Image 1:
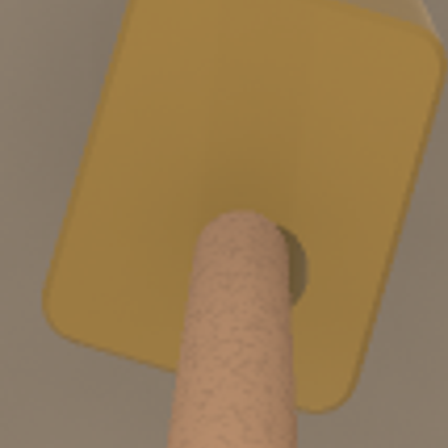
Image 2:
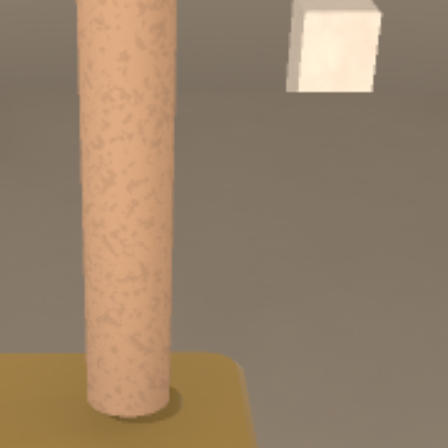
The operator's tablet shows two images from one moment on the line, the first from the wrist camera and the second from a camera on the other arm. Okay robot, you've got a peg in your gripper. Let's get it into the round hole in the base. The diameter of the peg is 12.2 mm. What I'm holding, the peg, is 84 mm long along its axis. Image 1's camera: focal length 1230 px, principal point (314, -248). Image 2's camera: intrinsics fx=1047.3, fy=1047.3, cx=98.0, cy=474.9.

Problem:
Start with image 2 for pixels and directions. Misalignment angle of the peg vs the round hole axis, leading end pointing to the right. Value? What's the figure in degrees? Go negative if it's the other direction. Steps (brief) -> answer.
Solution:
Leading end at (128, 397)
50 mm back along its center line: (126, 36)
If it were straight, that would be at (127, 40)
The difference has a component of 0.8 px to the left
At about 8.18 px/mm, that's 0.8 / 8.18 = 0.1 mm
Its tail end leans asin(0.1 / 50) = 0° that way
=> 0

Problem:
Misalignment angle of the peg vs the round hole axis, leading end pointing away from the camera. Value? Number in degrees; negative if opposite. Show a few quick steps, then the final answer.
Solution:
If it were straight, the peg would be seen about 60° from end-on
It's seen about 63° from end-on
Its tail end leans 63 - 60 = 3° further from the camera, so its leading end points nearer to the camera
=> -3

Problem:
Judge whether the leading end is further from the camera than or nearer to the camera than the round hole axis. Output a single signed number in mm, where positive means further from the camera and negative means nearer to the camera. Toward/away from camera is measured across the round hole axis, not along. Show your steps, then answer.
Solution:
Image 2: leading end at (128, 397), round hole at (140, 401)
Image 1: leading end at (241, 257), round hole at (259, 270)
Let g be the gap along the axis, d the offset away from image 2's camera, and s the offset to the right in image 2
s ≈ -1.8 mm
In image 2 it looks 0.6 mm out along the axis: 0.86 g + 0.51 d = 0.6
In image 1 it looks -2.6 mm across the axis (right is positive): 0.99 d - 0.16 s = -2.6
Solving: g = 2.4 mm, d = -2.9 mm
=> -2.9
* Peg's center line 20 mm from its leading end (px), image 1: (237, 327)
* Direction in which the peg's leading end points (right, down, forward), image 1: [-0.04, 0.01, 1.00]
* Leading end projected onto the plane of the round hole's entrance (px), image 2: (128, 410)
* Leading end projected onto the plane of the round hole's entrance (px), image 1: (242, 250)

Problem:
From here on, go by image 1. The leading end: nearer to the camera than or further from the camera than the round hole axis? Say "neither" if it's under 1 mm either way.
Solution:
Nearer

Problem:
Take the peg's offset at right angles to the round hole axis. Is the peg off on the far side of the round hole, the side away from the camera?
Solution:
No
